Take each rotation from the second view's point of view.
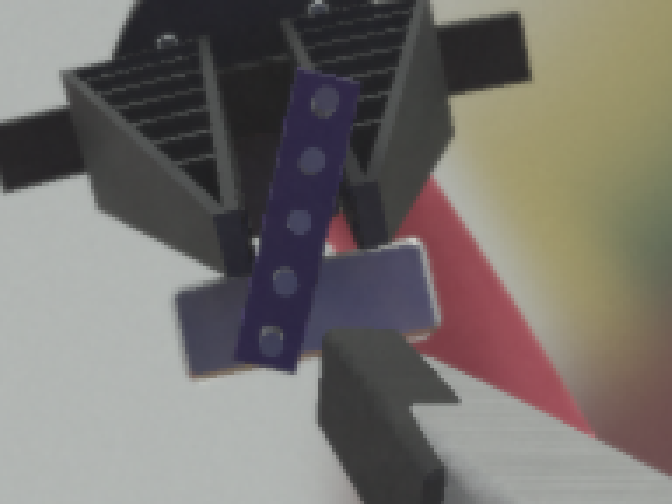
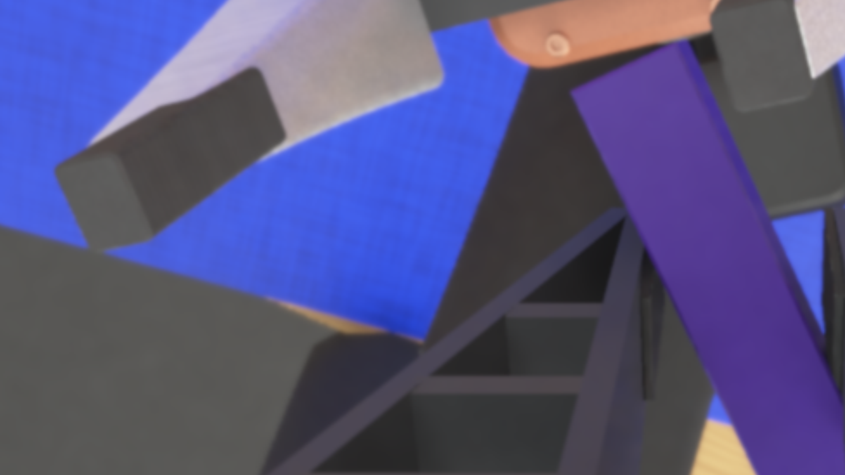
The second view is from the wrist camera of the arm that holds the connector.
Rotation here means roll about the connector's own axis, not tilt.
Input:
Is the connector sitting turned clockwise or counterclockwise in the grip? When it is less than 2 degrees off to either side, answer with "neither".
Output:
counterclockwise
